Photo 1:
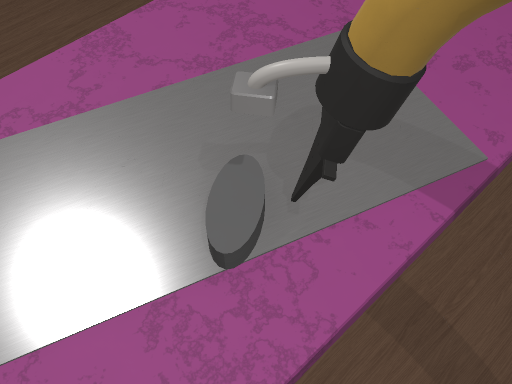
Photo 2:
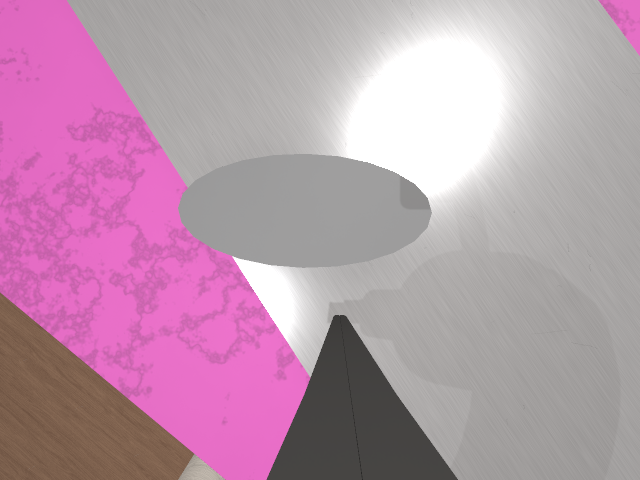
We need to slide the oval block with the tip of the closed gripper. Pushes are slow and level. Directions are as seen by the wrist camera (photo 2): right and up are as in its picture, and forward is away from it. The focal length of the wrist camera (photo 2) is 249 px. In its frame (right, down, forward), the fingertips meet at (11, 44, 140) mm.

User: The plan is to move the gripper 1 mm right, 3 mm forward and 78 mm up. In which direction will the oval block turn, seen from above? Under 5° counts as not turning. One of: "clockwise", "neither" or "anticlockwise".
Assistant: anticlockwise
